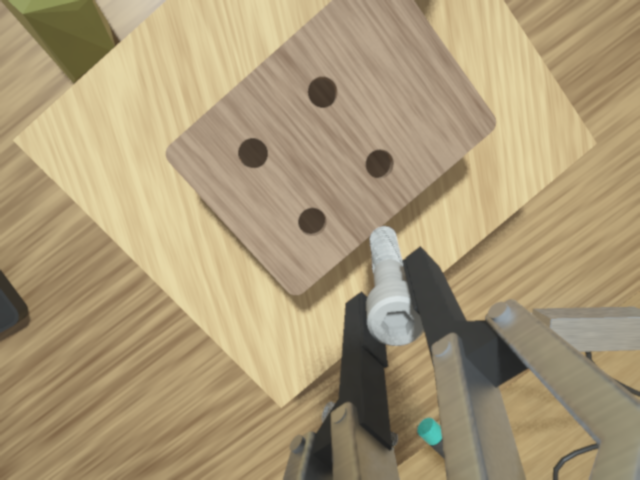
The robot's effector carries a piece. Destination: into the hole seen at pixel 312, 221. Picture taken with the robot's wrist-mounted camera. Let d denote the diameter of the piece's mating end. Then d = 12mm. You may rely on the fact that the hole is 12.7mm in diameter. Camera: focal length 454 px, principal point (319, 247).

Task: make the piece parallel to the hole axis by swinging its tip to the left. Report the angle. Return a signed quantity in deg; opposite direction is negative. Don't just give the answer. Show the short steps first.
Tip at (383, 238)
50 mm back along its center line: (392, 295)
If it were straight, that would be at (418, 263)
The difference has a component of 22.9 px to the left
At about 2.85 px/mm, that's 22.9 / 2.85 = 8.0 mm
Its tail end leans asin(8.0 / 50) = 9° that way, so its tip points to the right
Answer: +9
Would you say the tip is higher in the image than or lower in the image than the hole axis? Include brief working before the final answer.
Tip at (383, 238), hole at (312, 221)
Gap along the axis ≈ 3.0 mm
Pushed straight in, it lands at (381, 237)
Its miss has a component of 16.3 px toward the bottom of the picture
Scale that way ≈ 2.21 px/mm
Offset = 16.3 / 2.21 = 7.4 mm
Answer: Lower
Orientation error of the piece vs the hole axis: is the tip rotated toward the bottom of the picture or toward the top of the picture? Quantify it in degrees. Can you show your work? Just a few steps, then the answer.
Tip at (383, 238)
50 mm back along its center line: (392, 295)
If it were straight, that would be at (418, 263)
The difference has a component of 32.5 px toward the bottom of the picture
At about 2.83 px/mm, that's 32.5 / 2.83 = 11.5 mm
Its tail end leans asin(11.5 / 50) = 13° that way, so its tip points toward the top of the picture
Answer: 13 degrees up
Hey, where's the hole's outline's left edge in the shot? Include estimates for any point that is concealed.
(298, 222)
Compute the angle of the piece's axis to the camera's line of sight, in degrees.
24
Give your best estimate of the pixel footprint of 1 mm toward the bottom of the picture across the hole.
2.2
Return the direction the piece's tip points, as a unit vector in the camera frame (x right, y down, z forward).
[0.06, -0.41, 0.91]
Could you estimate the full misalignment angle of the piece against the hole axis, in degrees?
16
